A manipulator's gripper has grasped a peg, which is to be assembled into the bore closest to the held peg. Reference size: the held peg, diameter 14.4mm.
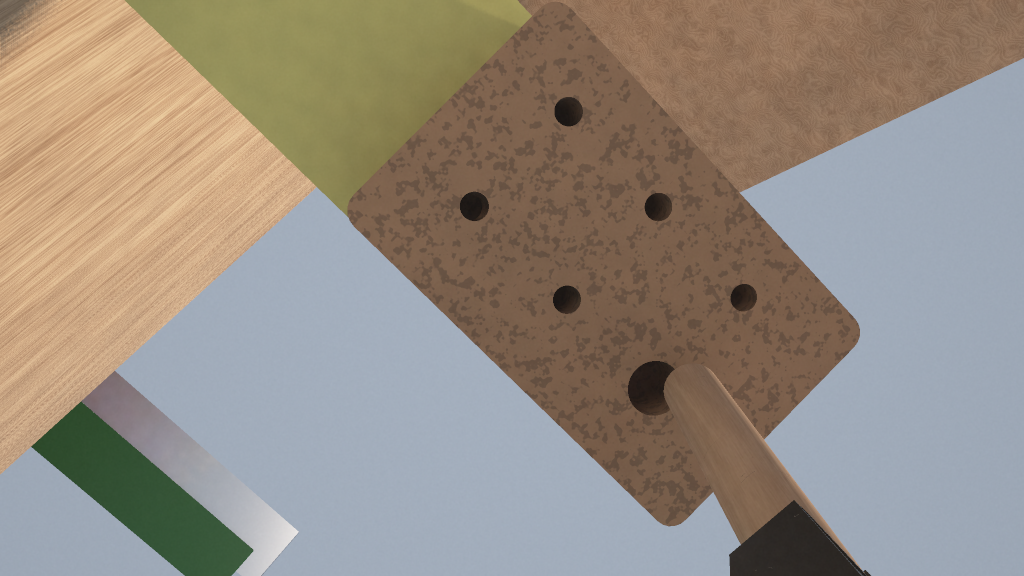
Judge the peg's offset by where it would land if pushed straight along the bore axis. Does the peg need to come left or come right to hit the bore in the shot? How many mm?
Left, 8.2 mm
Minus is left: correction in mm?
-8.2 mm
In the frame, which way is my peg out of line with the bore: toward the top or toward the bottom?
top
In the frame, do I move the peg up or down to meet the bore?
down
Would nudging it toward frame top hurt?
Yes
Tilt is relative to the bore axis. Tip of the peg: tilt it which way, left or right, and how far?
7° to the left
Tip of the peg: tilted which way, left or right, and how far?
7° to the right
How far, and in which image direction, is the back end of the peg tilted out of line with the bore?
7° to the left
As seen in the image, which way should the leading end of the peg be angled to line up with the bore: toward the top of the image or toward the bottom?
bottom
